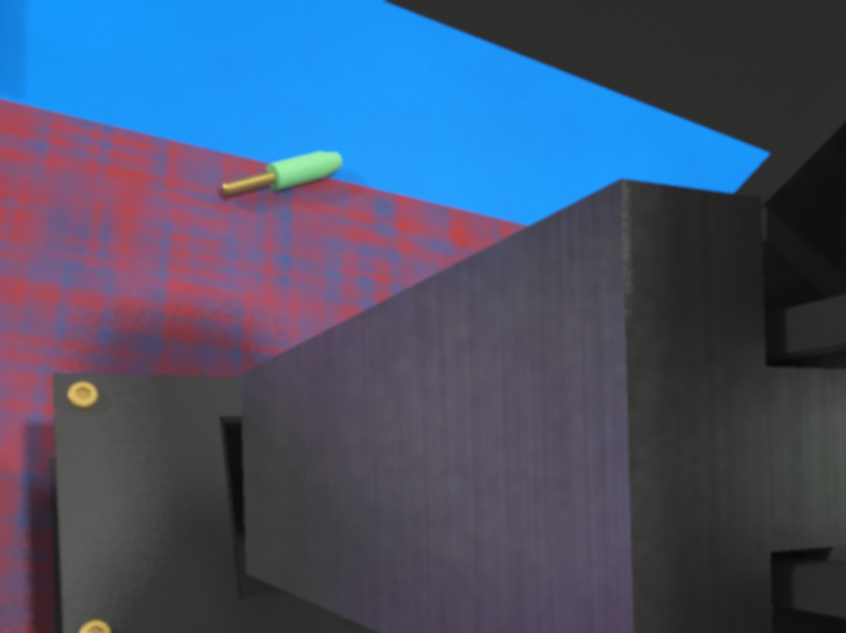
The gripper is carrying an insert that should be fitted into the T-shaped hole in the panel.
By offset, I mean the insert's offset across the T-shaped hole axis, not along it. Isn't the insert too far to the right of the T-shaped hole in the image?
No
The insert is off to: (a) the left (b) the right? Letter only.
a
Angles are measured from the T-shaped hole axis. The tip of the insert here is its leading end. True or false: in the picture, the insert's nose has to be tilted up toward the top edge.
False
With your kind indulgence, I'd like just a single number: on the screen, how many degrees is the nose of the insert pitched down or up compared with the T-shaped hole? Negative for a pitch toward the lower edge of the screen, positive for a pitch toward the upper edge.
+20°
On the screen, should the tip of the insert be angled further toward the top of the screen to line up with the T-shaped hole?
No
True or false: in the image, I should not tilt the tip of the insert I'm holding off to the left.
True
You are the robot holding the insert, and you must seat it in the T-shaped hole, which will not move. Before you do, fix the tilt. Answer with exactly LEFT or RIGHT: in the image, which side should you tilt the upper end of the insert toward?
LEFT
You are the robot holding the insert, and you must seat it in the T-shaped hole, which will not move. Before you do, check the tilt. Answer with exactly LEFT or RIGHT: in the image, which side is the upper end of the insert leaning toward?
RIGHT
